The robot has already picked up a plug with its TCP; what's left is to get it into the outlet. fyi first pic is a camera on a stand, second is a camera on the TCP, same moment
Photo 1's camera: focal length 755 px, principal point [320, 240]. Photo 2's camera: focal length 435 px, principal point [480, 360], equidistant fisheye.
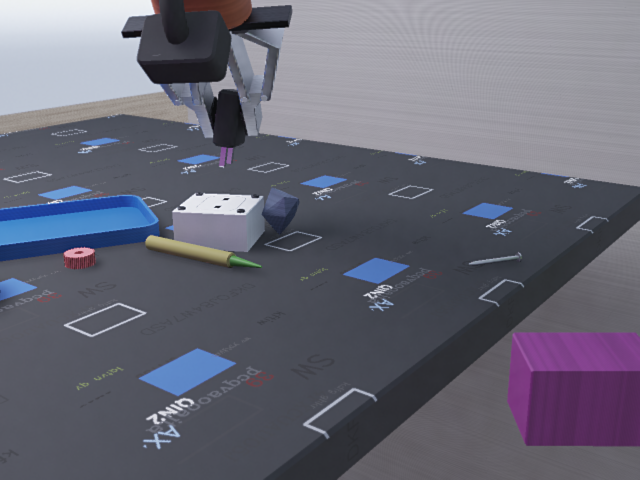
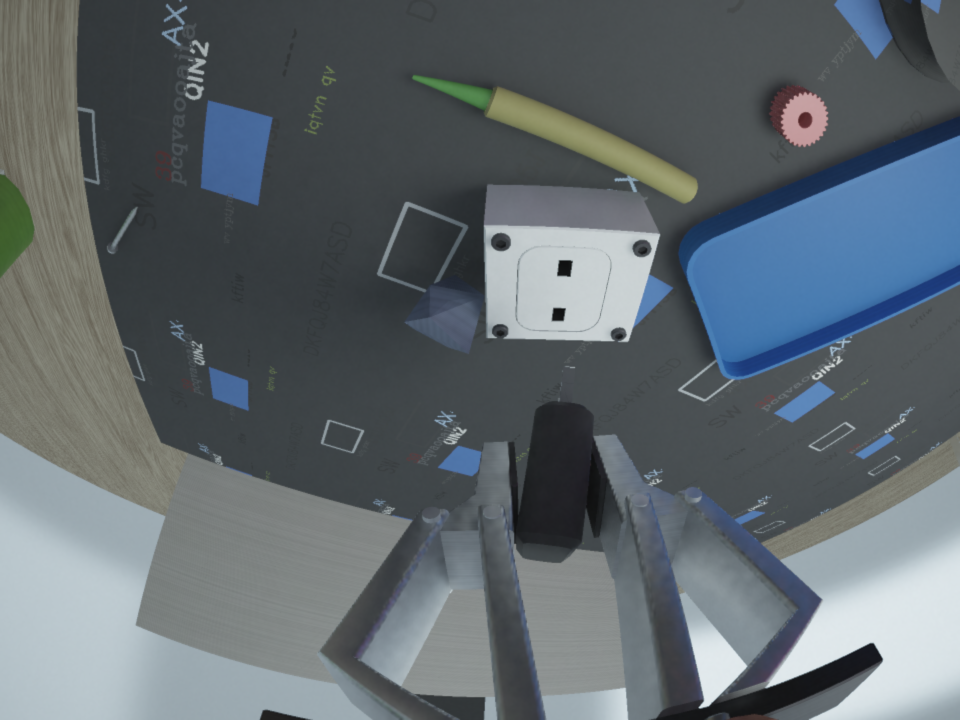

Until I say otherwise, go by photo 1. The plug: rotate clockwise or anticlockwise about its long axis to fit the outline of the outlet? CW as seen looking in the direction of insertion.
clockwise
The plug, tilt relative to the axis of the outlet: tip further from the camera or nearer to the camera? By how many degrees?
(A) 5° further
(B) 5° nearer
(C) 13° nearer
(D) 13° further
B
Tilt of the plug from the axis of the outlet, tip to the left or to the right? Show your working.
Tip at [225, 165]
50 mm back along its center line: [233, 102]
If it were straight, that would be at [222, 102]
The difference has a component of 11.1 px to the right
At about 1.28 px/mm, that's 11.1 / 1.28 = 8.7 mm
Its back end leans asin(8.7 / 50) = 10° that way, so its tip points to the left
Answer: left
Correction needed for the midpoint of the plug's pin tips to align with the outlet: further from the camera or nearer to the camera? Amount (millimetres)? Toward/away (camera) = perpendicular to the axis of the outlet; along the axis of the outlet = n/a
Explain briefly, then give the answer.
Photo 1: tip at [225, 165], outlet at [221, 203]
Photo 2: tip at [565, 387], outlet at [561, 292]
Let g be the gap along the axis, d the offset away from photo 1's camera, and s the offset to the right in photo 1
s ≈ 4.8 mm
In photo 1 it looks 30.1 mm out along the axis: 0.96 g + 0.27 d = 30.1
In photo 2 it looks 33.5 mm out along the axis: 0.66 g + 0.75 d + 0.09 s = 33.5
Solving: g = 25.2 mm, d = 21.9 mm
Answer: 21.9 mm nearer
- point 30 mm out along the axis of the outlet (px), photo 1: [219, 165]
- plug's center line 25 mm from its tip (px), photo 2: [558, 451]
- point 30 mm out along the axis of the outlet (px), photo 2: [568, 356]
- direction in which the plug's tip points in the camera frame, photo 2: [0.19, -0.83, 0.52]
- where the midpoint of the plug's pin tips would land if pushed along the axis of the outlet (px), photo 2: [561, 335]
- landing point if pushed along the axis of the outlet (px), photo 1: [227, 195]
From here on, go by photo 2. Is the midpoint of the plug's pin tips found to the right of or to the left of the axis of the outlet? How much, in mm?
2.0 mm left
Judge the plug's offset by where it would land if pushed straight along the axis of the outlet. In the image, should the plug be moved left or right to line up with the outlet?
Right
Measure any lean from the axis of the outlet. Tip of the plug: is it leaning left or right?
Right.
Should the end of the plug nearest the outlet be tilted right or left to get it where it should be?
left
